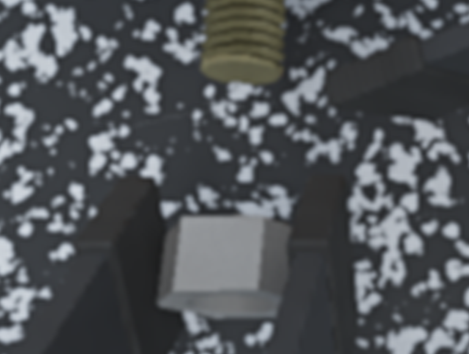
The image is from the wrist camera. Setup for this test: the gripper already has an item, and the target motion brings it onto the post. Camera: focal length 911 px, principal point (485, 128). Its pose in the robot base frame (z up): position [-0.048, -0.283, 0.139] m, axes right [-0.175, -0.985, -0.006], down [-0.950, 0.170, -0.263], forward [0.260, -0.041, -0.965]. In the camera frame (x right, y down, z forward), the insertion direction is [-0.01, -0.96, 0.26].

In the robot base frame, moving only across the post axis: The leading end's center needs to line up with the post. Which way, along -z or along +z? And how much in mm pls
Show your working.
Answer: Move right ≈ -1.3 mm, along [-0.16, -0.95, -0.27]
Move to the far side ≈ -4.6 mm, along [0.04, 0.27, -0.96]
z: -1.3 × -0.27 + -4.6 × -0.96 = 4.8 mm
Final answer: 4.8 mm +z
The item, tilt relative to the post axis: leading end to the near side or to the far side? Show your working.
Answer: If it were straight, the item would be seen about 81° from end-on
It's seen about 75° from end-on
Its back end leans 81 - 75 = 6° to the near side, so its leading end points to the far side
Final answer: far side
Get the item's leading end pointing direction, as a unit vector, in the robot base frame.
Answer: [0.98, -0.17, -0.12]
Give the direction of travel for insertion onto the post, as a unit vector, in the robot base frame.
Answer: [0.99, -0.16, 0.00]
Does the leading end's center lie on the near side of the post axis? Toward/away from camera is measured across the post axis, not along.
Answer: no
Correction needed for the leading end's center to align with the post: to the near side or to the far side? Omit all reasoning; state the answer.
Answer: near side
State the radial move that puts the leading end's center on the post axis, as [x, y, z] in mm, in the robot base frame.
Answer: [0.0, 0.1, 4.8]
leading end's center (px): (241, 234)
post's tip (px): (241, 73)
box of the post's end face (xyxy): [201, 60, 281, 85]
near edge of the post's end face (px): (242, 60)
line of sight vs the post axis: 72 degrees
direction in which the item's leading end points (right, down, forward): [-0.01, -0.93, 0.38]
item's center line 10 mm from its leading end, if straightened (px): (237, 304)
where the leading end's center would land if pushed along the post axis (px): (250, 83)
